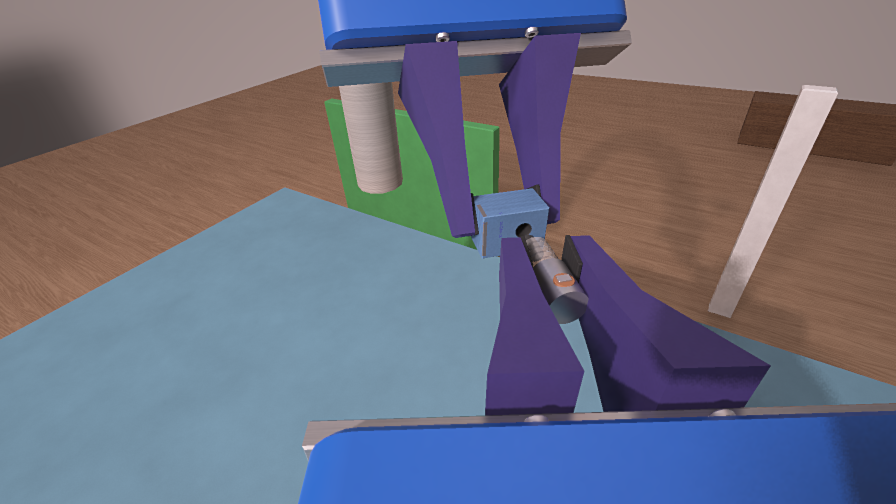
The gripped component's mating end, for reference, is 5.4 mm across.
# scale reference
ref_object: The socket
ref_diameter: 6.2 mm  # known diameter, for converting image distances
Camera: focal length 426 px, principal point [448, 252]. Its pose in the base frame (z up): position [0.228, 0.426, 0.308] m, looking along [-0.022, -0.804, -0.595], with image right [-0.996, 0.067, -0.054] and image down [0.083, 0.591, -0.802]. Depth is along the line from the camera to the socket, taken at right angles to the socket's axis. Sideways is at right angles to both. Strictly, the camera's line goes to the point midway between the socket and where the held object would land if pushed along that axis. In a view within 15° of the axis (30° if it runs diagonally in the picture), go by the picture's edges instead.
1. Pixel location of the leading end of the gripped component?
[527, 240]

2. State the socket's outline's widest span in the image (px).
17

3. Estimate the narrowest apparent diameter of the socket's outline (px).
12

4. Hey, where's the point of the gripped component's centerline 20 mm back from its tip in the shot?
[548, 275]

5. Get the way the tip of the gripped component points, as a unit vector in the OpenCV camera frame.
[-0.19, -0.58, 0.80]

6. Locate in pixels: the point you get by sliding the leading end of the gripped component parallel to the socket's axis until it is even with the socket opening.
[518, 228]

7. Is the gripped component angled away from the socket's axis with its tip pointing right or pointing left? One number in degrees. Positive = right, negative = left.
2

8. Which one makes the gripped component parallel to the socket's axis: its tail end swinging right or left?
Right

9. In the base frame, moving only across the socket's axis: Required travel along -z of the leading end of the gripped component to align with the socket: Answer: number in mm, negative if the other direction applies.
1

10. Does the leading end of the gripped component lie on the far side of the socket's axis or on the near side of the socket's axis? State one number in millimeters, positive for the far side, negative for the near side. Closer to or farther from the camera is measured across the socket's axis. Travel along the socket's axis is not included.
-2

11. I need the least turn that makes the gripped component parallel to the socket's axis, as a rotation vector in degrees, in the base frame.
[0, 0, 2]

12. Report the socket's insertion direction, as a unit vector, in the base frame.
[0.16, -0.99, 0.00]

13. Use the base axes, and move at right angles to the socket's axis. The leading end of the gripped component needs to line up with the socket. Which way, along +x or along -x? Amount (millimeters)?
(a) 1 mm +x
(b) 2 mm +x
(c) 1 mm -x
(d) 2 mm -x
d
